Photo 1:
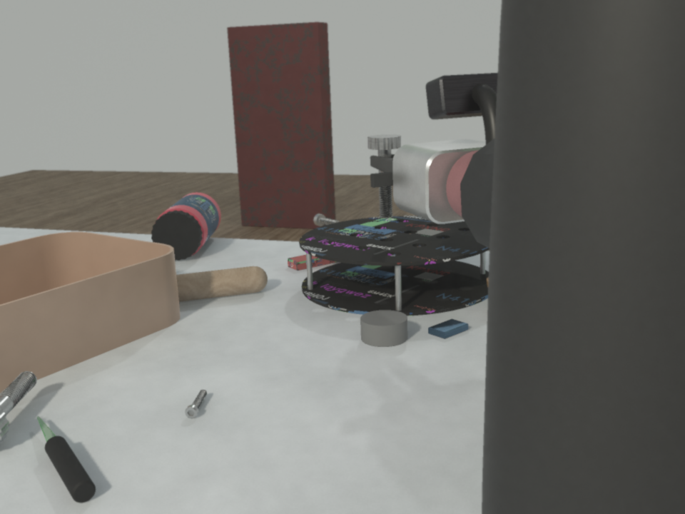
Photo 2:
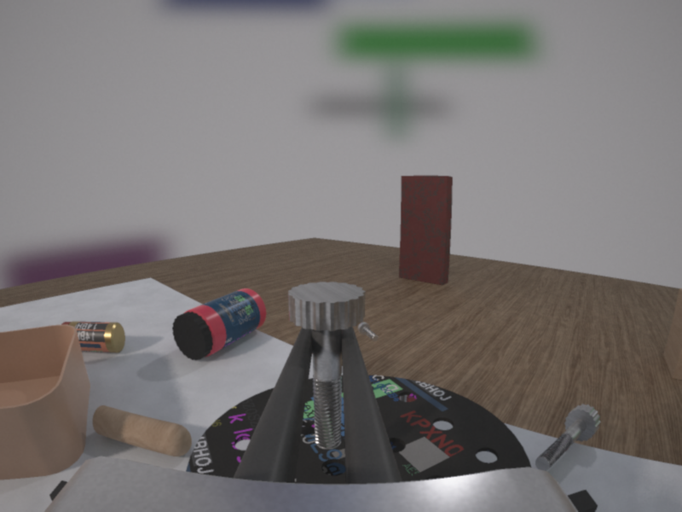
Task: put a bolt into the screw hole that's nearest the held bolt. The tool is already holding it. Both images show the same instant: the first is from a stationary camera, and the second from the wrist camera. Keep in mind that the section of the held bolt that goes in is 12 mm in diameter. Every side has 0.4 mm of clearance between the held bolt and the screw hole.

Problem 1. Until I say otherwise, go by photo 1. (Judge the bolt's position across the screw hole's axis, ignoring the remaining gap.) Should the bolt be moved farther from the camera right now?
Yes
